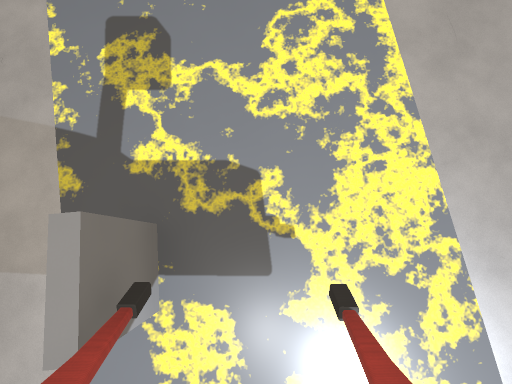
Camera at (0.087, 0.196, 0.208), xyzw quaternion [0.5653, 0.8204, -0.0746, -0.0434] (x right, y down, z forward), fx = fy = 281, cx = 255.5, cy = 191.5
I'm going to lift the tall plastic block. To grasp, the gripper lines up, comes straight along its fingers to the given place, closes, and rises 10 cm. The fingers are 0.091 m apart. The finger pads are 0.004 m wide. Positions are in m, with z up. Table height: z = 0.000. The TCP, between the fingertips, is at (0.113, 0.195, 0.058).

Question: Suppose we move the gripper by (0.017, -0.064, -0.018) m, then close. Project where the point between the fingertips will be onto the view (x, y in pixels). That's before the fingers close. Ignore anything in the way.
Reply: (128, 270)

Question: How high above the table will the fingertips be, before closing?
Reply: 0.040 m

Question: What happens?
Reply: It's held firmly, and lifts cleanly.
